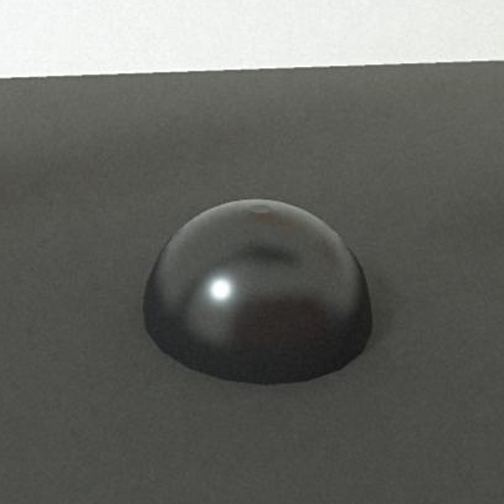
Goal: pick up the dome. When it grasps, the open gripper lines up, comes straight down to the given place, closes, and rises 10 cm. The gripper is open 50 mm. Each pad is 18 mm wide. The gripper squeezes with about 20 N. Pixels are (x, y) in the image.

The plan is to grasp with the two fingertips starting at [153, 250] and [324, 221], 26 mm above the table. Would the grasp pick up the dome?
No.
